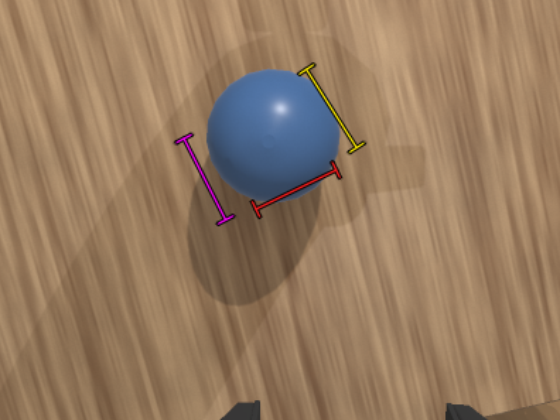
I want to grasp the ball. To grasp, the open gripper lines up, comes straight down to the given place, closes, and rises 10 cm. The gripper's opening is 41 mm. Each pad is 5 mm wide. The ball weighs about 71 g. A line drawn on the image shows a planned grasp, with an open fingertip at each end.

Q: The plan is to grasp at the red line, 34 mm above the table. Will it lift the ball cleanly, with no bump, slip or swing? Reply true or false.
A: false
